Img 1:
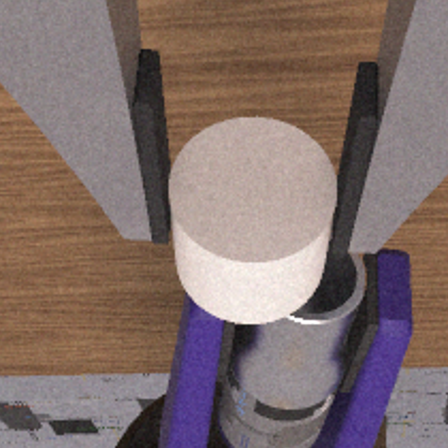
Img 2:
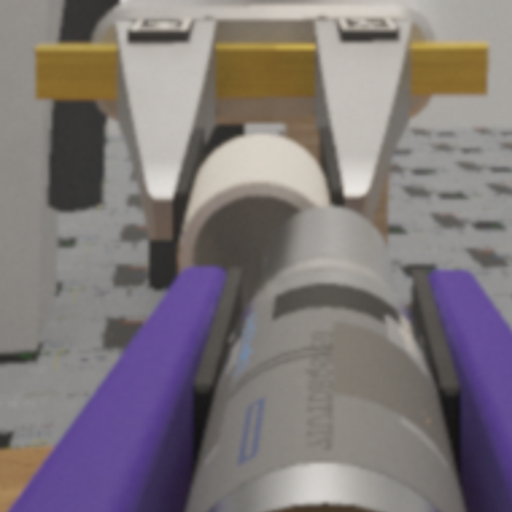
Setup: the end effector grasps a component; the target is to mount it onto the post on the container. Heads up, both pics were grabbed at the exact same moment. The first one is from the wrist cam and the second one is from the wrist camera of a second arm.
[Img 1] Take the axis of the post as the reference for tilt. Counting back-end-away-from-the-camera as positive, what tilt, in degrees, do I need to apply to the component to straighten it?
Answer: 5 degrees
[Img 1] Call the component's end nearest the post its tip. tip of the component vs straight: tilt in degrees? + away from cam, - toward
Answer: +5°
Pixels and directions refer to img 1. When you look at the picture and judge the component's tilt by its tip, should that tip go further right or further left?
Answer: The tip should go further left.
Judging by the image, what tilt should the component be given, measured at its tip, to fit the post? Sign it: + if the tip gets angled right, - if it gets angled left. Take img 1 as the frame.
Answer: -3°
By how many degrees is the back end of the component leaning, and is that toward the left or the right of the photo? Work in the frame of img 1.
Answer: 3°, toward the left.
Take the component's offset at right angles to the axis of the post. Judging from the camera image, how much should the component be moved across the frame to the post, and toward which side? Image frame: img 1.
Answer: 10.6 mm toward the right
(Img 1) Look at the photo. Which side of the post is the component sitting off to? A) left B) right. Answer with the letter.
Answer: A
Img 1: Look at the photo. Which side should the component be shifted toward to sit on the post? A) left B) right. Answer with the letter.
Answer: B
